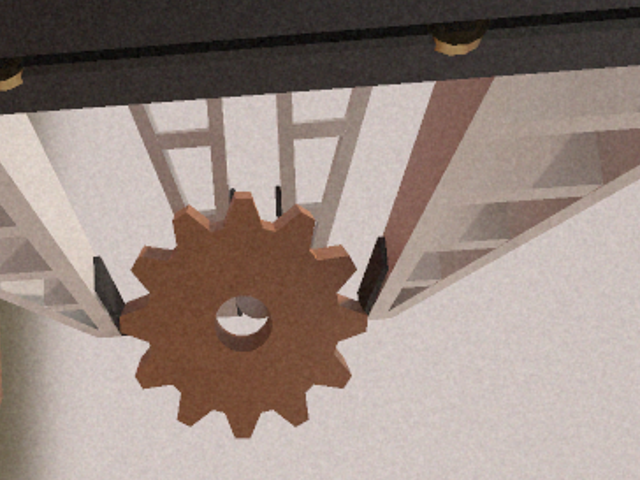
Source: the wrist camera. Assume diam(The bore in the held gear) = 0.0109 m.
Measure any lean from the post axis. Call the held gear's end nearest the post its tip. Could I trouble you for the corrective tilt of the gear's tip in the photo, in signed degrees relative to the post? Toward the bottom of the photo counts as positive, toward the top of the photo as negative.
+7°

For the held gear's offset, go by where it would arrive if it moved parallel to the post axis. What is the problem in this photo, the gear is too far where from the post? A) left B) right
A

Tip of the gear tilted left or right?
Left

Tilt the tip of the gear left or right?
Right

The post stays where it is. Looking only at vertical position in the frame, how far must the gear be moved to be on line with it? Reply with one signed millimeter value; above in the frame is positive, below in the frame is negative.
+2 mm

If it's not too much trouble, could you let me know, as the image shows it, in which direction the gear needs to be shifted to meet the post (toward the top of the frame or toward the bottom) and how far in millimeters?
Toward the top of the frame, 2 mm
